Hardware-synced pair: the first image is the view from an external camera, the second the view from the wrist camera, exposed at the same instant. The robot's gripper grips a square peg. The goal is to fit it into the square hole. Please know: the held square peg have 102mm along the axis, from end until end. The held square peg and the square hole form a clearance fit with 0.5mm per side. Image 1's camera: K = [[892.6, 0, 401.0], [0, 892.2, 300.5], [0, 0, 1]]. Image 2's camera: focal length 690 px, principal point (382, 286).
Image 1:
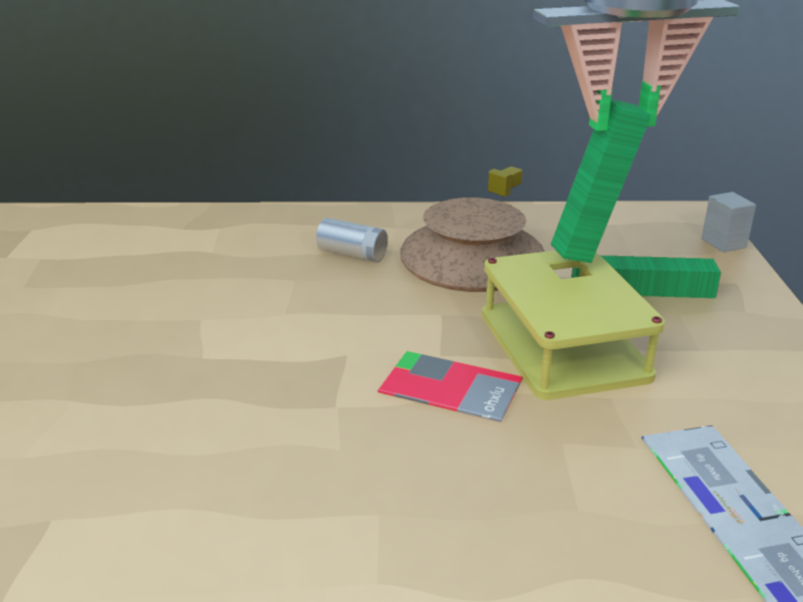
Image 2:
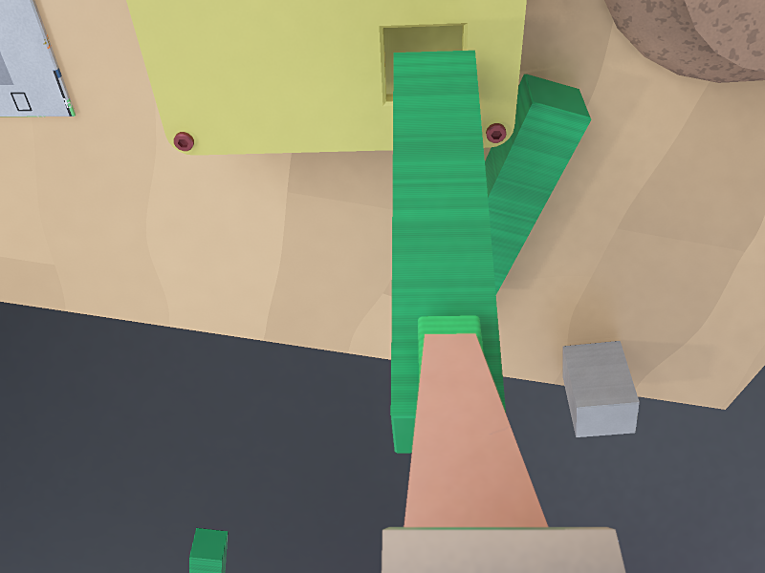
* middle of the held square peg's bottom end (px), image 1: (570, 254)
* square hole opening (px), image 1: (570, 268)
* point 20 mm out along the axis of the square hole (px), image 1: (573, 241)
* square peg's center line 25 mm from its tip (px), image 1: (584, 219)
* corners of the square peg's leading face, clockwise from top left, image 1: (550, 245), (577, 249), (590, 263), (563, 259)
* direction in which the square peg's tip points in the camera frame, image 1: [-0.27, 0.87, 0.42]
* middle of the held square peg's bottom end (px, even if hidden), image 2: (433, 81)
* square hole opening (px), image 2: (423, 66)
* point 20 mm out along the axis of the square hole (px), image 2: (425, 99)
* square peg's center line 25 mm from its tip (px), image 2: (436, 149)
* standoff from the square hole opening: 9.5 mm
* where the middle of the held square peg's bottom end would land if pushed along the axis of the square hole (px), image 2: (432, 66)
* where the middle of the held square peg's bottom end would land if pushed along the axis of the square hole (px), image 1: (569, 266)

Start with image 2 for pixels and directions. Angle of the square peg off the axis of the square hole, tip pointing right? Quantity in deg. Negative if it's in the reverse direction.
1.1

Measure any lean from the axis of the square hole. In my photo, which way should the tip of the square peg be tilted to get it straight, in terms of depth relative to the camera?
Away from the camera

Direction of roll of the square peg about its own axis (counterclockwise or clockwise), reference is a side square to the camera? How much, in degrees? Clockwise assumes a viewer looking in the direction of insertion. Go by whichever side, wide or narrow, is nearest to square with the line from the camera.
2.4 degrees clockwise
